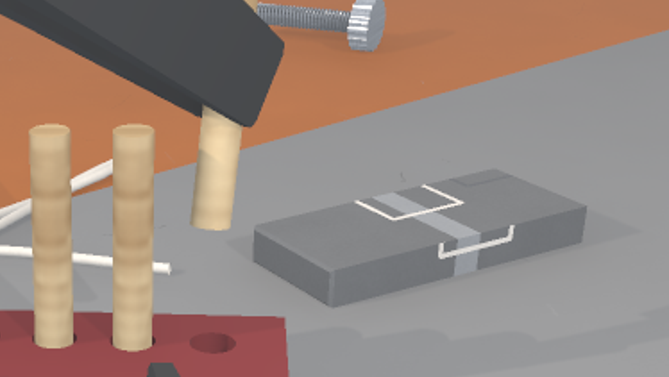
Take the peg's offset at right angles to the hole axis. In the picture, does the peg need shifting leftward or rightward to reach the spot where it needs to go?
It needs shifting rightward.
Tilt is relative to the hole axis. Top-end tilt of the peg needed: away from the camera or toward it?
The top end needs tilting 11° toward the camera.
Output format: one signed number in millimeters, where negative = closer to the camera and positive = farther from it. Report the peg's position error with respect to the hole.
5.7
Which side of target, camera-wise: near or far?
Far.
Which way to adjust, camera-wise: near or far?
Near.
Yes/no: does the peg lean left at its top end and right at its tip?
no
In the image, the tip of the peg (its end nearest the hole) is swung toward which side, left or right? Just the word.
left
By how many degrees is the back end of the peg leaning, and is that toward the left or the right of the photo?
5°, toward the right.
